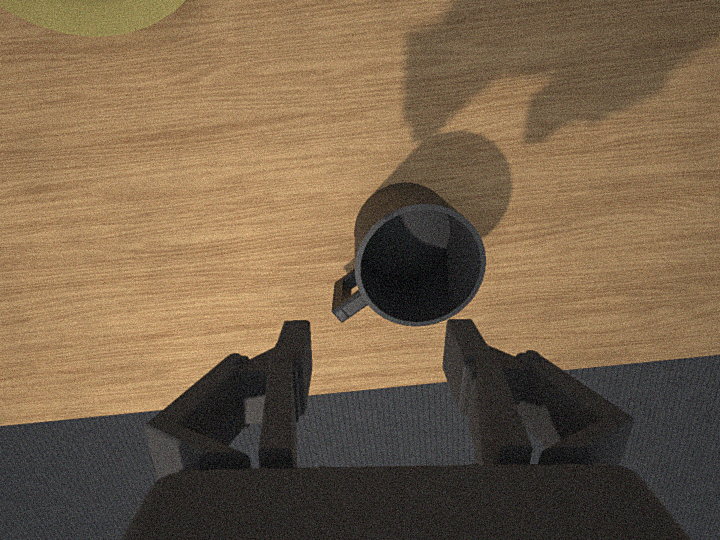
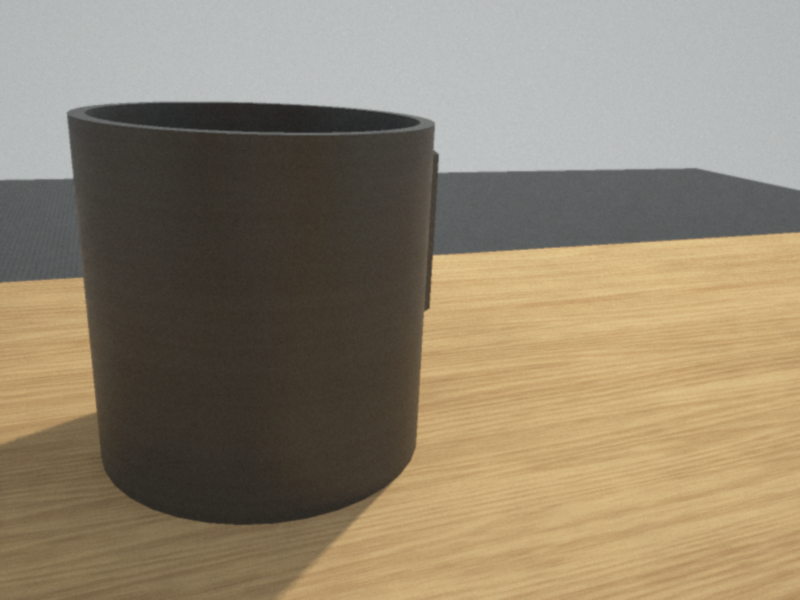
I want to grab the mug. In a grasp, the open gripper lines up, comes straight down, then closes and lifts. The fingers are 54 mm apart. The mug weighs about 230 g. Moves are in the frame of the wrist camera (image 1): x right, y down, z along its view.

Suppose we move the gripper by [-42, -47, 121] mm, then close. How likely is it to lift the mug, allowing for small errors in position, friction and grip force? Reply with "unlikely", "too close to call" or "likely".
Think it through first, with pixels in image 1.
Open fingertips: [275, 247] and [349, 247]
Their height above the table: 48 mm
Way in: a finger hits the mug at [356, 281].
Answer: unlikely
